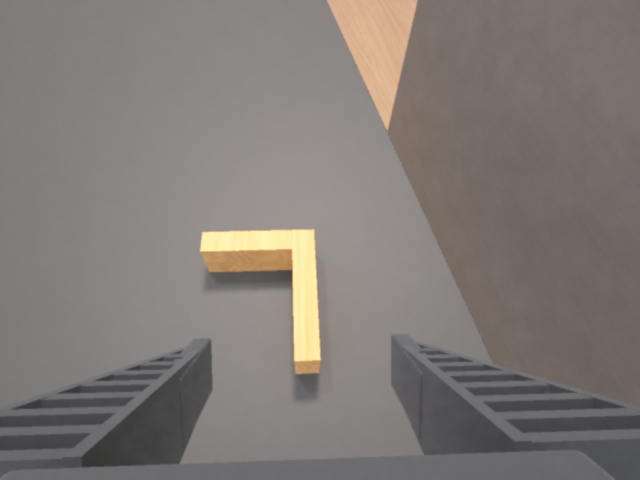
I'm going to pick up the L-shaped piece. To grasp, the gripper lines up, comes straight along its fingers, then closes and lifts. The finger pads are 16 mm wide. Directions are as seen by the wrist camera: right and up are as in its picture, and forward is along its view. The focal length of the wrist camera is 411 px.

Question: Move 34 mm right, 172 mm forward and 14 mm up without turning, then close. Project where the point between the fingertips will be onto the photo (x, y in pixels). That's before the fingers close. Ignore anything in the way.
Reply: (355, 279)

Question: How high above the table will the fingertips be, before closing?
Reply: 14 mm

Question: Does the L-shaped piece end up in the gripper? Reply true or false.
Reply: false

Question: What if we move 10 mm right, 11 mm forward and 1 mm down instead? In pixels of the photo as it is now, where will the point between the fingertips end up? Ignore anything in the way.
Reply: (329, 357)

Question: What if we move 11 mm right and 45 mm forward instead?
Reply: (330, 333)

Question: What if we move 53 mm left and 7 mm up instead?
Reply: (156, 341)

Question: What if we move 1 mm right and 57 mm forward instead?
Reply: (309, 328)

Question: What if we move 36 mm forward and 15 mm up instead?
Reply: (305, 305)

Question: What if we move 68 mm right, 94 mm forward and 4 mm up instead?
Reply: (425, 307)

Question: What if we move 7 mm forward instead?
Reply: (303, 356)

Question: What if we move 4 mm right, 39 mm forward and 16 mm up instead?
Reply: (314, 301)
